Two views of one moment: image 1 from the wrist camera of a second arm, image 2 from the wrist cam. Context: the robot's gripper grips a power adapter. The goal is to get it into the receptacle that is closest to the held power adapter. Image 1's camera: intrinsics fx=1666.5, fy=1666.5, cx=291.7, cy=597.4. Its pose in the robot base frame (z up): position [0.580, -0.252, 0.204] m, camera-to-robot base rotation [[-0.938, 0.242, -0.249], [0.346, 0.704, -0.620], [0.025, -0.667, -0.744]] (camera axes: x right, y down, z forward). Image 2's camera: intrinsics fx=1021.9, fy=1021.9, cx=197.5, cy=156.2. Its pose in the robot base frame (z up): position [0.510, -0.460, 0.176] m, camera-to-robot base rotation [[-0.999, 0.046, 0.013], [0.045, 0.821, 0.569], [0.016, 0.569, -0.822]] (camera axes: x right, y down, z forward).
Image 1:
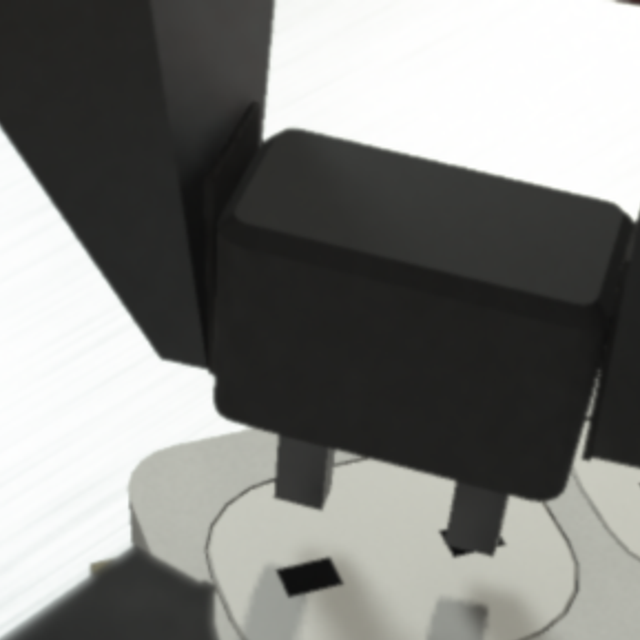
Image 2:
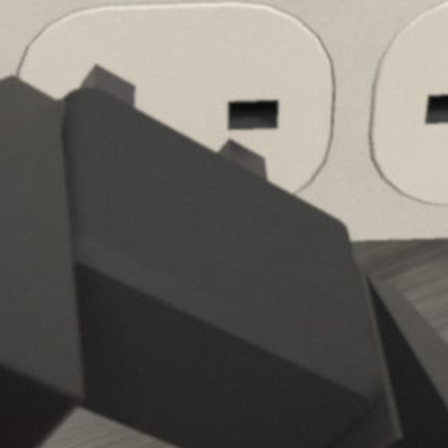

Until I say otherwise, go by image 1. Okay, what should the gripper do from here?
Turn the power adapter 37° counterclockwise, as seen from its back end. Shift the power adapter 1.2 mm right and 2.2 mm towards the camera. Then push it straight in.
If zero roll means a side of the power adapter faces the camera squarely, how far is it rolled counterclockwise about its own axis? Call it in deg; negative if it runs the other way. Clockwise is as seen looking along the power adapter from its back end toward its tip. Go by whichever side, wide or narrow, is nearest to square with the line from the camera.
-9
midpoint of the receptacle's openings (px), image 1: [392, 557]
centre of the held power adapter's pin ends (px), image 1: [386, 519]
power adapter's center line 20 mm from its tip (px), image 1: [403, 402]
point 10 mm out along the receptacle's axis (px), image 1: [397, 500]
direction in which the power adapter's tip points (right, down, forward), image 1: [-0.05, 0.64, 0.77]
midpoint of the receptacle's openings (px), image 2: [176, 117]
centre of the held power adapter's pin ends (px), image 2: [175, 120]
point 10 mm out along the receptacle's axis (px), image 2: [176, 157]
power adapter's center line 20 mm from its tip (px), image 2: [177, 213]
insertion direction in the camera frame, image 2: [-0.02, -0.57, 0.82]
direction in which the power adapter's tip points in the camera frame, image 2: [-0.03, -0.60, 0.80]
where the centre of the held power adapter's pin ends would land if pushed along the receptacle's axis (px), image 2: [175, 103]
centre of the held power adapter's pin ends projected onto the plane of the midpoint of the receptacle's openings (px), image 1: [384, 543]
